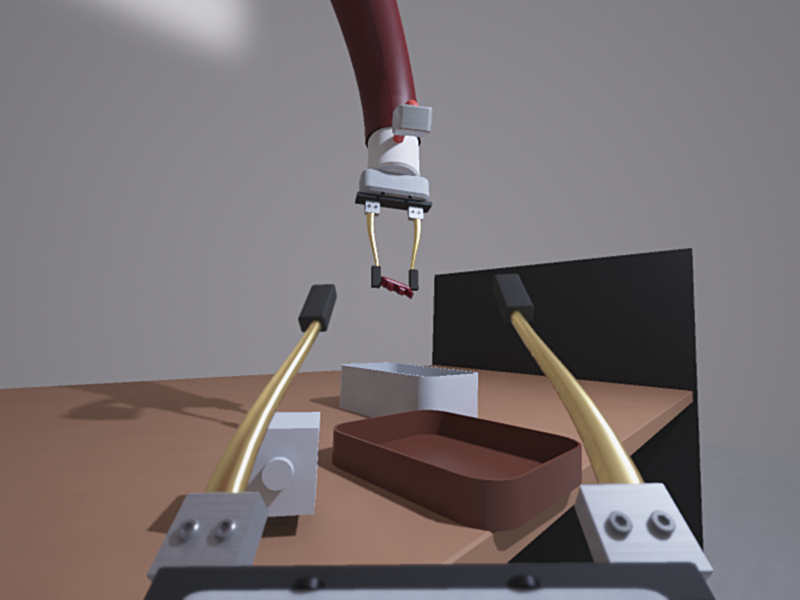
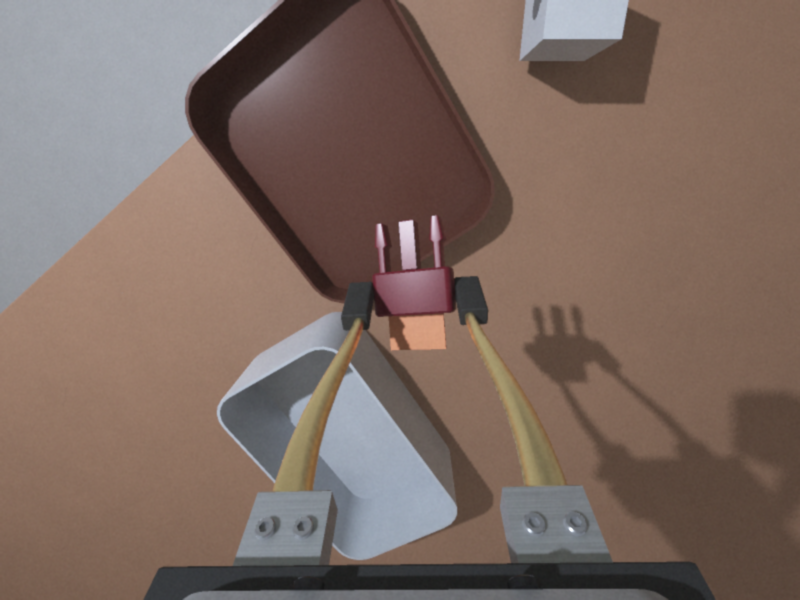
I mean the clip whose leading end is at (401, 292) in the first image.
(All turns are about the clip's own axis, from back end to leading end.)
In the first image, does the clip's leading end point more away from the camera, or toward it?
toward

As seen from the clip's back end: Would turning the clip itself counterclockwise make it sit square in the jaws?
no

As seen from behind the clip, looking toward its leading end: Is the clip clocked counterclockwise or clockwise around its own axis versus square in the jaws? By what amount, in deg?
counterclockwise, 16°

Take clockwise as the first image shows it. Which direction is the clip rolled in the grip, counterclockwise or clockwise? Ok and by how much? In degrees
clockwise, 16°

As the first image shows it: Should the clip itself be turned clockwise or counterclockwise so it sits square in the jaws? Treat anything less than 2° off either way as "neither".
counterclockwise
